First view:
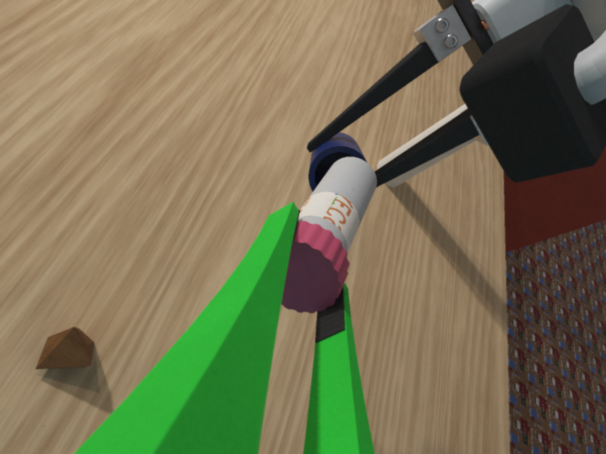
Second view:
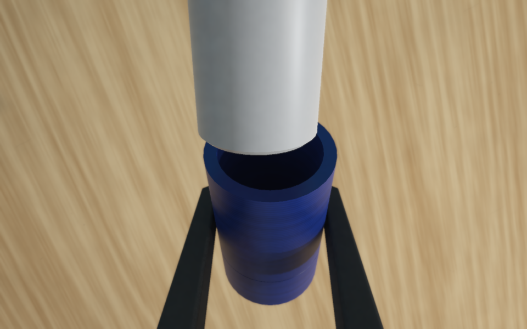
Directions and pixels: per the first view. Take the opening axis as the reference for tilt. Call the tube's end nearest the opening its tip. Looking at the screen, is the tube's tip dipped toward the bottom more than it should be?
No

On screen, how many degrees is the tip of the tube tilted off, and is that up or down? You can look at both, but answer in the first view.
11°, up

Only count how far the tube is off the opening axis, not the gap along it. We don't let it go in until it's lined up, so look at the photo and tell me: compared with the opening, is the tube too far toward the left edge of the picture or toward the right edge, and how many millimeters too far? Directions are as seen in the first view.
Toward the right edge, 6 mm

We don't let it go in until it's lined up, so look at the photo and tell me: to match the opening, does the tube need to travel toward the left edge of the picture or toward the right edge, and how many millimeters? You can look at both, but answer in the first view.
Toward the left edge, 6 mm

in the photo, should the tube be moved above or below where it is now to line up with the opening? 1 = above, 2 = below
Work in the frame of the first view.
2

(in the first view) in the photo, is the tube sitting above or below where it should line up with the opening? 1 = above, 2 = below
1

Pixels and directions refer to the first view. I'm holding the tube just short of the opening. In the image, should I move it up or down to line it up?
down

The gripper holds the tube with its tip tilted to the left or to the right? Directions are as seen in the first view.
The tip is tilted to the right.

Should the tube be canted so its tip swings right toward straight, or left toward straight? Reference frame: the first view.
Left
